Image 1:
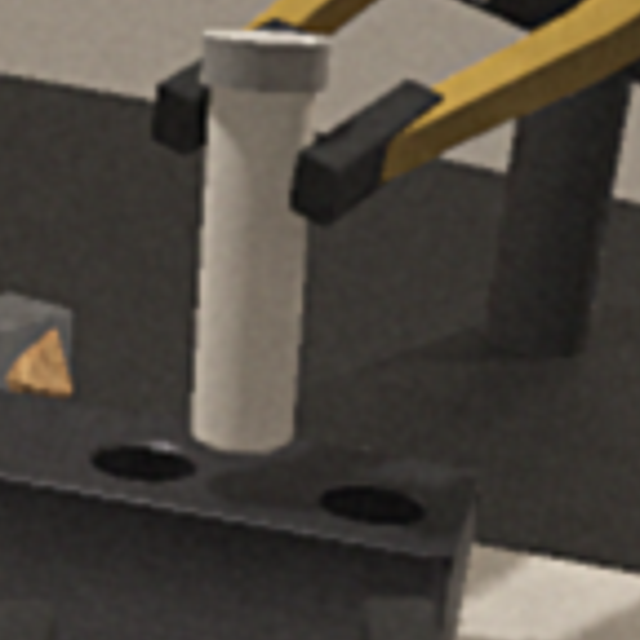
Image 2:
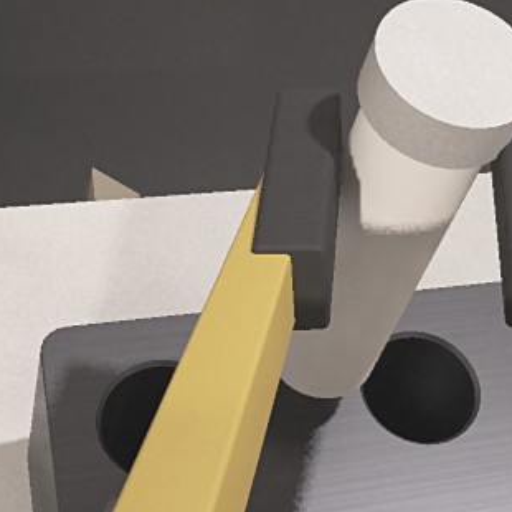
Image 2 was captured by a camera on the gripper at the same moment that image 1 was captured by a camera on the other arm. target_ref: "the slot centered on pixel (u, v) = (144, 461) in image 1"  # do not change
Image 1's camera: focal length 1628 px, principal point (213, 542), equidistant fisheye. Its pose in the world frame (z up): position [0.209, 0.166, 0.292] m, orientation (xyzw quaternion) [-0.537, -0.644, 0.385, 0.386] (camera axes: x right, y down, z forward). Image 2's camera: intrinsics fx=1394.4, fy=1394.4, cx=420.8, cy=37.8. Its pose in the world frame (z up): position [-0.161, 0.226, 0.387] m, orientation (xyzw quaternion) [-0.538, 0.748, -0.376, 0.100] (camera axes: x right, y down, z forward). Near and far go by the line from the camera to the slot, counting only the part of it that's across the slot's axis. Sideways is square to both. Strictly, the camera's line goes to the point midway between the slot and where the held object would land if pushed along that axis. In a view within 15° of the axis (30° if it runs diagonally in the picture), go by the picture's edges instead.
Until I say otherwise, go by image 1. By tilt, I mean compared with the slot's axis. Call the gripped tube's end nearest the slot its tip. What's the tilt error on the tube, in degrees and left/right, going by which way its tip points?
2° right
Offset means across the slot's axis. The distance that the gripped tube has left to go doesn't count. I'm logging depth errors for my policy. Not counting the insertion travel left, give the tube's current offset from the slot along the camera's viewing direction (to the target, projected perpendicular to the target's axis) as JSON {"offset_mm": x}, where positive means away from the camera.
{"offset_mm": -8.7}
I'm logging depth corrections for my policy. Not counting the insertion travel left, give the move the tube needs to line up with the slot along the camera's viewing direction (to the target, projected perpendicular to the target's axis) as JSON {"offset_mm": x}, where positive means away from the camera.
{"offset_mm": 8.7}
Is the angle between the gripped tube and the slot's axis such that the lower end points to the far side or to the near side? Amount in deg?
near side, 1°
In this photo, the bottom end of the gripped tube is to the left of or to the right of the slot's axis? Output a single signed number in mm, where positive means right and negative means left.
17.5
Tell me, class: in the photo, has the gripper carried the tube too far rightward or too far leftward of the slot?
It has carried it too far rightward.
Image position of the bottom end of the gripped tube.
(241, 438)
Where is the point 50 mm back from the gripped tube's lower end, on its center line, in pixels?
(259, 166)
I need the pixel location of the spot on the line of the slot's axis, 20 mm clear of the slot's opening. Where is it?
(152, 360)
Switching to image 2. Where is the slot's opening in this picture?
(420, 386)
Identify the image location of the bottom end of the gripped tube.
(319, 350)
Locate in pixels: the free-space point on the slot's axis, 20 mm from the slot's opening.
(452, 324)
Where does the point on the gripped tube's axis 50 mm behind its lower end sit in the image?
(406, 167)
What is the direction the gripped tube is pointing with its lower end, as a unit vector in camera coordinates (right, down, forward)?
[-0.29, 0.66, 0.70]
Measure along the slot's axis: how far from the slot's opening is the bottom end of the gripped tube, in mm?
9.3 mm
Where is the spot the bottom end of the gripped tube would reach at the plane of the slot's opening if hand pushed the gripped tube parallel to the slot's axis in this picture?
(307, 379)
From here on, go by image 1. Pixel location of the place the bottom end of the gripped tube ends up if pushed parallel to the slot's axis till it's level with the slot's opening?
(237, 485)
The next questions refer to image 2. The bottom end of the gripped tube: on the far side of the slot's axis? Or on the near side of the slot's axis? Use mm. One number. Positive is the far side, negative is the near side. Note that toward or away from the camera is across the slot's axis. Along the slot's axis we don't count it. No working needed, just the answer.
-8.0
